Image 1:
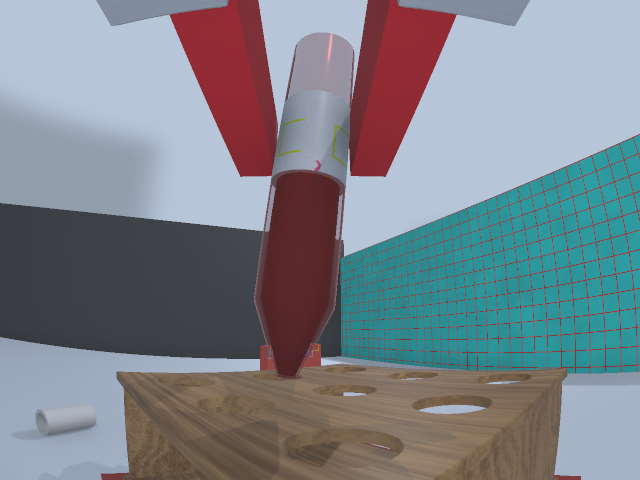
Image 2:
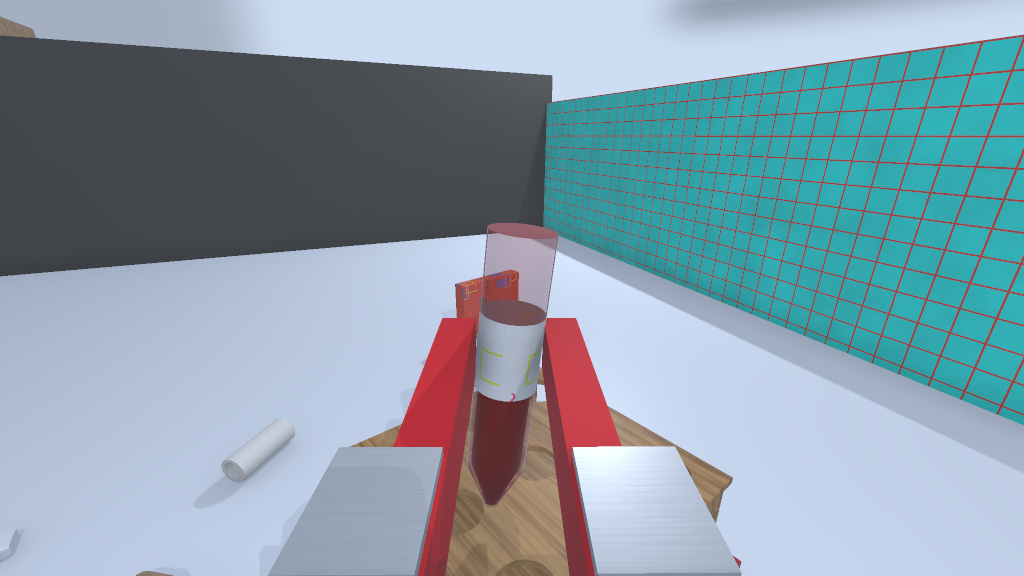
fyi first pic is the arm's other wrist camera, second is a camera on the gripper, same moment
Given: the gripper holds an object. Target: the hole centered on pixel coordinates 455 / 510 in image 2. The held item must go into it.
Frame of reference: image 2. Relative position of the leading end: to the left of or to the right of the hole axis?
right
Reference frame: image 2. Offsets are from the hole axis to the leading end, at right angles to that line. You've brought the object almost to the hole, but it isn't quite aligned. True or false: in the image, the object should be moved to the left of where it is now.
True
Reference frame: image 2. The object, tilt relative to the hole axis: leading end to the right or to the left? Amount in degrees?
left, 6°
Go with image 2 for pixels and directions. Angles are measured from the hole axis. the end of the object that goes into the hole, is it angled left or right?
left
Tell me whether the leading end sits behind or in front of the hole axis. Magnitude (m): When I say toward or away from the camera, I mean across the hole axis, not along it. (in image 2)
in front, 0.0074 m
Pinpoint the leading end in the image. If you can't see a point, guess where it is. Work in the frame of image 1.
[286, 376]
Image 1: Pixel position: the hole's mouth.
[235, 404]
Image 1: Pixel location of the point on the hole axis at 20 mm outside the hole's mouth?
[235, 347]
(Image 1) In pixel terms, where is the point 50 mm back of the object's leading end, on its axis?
[303, 223]
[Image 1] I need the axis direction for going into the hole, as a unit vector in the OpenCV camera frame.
[0.00, 0.97, -0.24]
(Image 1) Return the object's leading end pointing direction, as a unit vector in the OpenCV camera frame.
[-0.10, 0.96, -0.25]
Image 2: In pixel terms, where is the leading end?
[491, 501]
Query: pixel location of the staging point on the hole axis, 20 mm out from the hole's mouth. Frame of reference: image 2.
[453, 478]
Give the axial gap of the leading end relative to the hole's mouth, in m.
0.0113 m
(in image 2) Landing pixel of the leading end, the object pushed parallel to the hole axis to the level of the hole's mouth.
[491, 519]
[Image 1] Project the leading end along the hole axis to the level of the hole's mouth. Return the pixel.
[286, 411]
